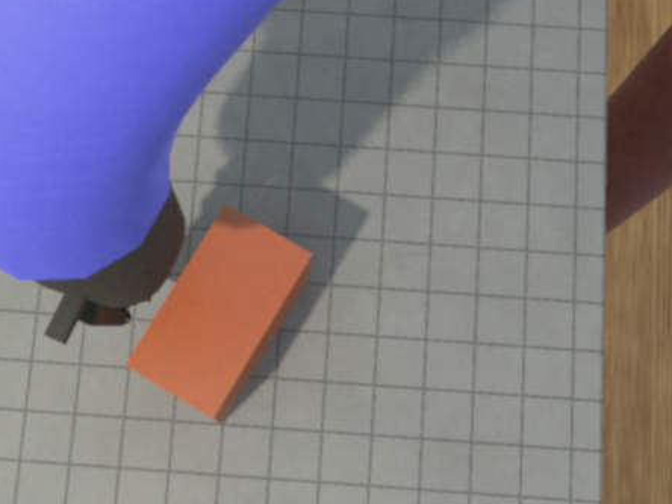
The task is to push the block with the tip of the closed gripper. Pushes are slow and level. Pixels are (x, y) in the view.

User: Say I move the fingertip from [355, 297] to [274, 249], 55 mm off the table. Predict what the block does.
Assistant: It slides, and turns counterclockwise by about 20° (seen from above).
